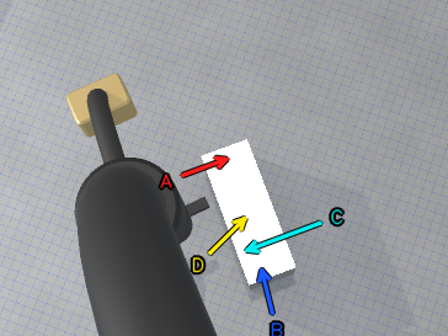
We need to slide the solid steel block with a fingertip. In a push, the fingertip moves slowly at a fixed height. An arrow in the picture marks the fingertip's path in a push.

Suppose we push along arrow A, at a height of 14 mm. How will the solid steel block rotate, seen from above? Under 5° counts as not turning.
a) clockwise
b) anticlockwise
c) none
a
